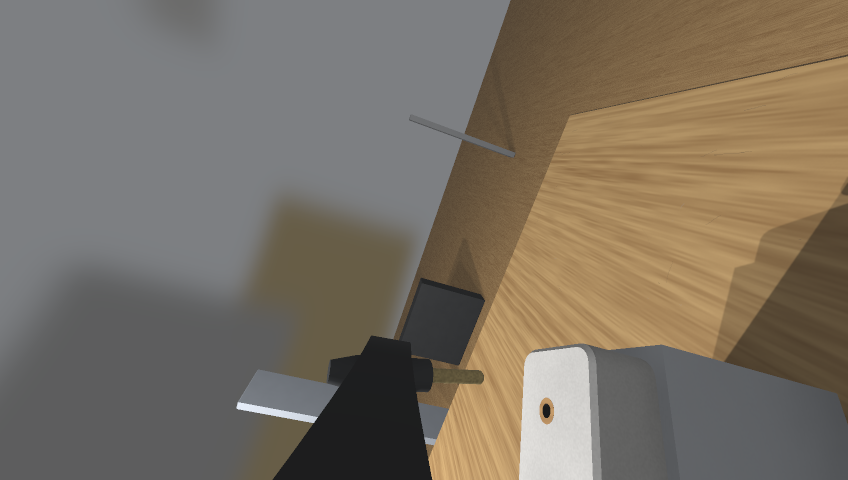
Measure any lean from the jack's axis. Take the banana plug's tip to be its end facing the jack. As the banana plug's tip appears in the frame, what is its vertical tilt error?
Tip tilted up

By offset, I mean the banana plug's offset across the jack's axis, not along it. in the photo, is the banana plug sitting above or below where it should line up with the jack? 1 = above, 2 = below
1

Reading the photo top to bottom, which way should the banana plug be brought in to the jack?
Toward the bottom

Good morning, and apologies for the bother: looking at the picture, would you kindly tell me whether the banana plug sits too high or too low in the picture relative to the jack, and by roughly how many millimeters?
Too high, by 5.4 mm

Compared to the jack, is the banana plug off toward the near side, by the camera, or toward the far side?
Toward the near side, 2.0 mm.

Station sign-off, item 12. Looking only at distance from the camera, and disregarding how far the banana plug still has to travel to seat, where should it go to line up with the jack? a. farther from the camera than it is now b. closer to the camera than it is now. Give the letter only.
a

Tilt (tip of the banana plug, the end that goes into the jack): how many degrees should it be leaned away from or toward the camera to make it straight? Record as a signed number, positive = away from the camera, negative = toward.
-5°

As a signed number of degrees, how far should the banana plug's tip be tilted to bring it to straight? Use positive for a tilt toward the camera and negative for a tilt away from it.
+5°
